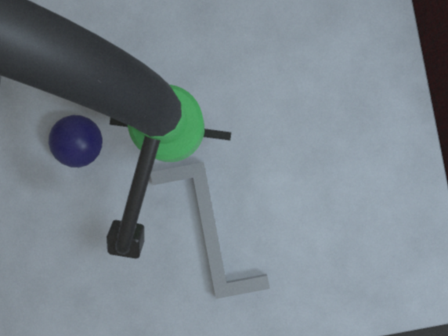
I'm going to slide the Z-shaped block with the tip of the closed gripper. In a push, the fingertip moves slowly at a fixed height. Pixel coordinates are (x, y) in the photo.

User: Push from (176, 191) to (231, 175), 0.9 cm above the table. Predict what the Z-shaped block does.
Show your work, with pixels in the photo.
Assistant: In the photo, it goes mostly right.
The center of mass is at (210, 229).
The push's line passes above the center of mass.
Pushing right, above the center of mass, turns it clockwise.
Answer: It slides, and turns clockwise by about 25° (seen from above).
